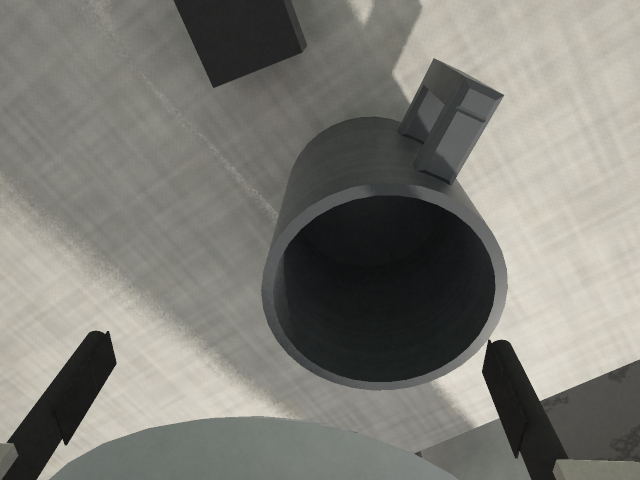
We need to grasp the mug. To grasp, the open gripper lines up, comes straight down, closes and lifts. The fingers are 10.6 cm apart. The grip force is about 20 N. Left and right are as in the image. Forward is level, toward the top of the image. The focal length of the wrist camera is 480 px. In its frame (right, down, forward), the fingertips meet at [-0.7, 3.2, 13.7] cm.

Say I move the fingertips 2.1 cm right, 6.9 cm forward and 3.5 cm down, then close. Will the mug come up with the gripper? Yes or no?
Yes
